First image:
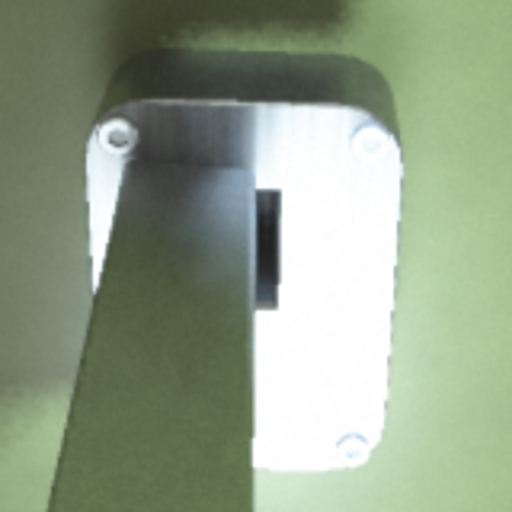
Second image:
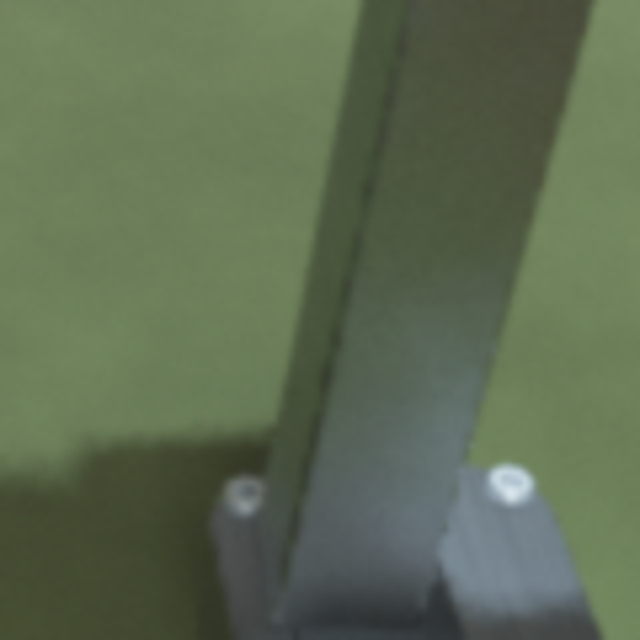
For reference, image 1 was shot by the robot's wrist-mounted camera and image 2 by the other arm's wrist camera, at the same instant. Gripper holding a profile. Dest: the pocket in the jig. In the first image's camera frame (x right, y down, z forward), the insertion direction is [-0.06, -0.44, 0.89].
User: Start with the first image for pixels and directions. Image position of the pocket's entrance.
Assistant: [209, 250]

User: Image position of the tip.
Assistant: [186, 222]

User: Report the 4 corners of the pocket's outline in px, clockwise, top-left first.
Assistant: [142, 191], [276, 195], [273, 306], [146, 304]

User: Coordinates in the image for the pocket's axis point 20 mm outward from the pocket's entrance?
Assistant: [199, 322]

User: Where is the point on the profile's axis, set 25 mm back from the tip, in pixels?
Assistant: [176, 313]

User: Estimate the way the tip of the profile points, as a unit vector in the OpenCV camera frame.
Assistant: [-0.09, -0.45, 0.89]

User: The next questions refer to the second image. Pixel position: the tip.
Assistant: [337, 570]

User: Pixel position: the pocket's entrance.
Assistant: [370, 605]

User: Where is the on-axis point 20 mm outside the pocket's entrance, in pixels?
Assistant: [392, 496]

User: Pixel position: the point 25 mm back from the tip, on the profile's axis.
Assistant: [370, 432]

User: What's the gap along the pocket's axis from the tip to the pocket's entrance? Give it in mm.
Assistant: 1 mm

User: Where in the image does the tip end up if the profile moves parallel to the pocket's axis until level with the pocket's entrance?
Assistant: [336, 575]

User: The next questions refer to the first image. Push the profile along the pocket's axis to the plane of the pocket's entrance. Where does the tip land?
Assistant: [187, 219]

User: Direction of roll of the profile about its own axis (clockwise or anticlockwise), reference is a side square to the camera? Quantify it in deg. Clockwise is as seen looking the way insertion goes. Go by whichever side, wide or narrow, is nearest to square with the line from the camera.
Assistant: 1.9° anticlockwise

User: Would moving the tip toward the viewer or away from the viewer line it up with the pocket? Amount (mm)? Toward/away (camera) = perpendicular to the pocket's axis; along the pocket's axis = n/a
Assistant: 5 mm away

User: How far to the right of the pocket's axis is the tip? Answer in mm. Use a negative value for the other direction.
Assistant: -4

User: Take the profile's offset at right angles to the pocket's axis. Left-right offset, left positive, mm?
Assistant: 4 mm

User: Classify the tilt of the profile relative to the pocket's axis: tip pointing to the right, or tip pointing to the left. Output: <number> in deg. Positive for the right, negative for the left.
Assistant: -2.1

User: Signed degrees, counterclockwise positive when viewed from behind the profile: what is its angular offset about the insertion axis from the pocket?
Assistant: -4.4

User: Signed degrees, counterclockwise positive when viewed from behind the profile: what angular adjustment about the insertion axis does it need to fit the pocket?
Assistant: +4.4
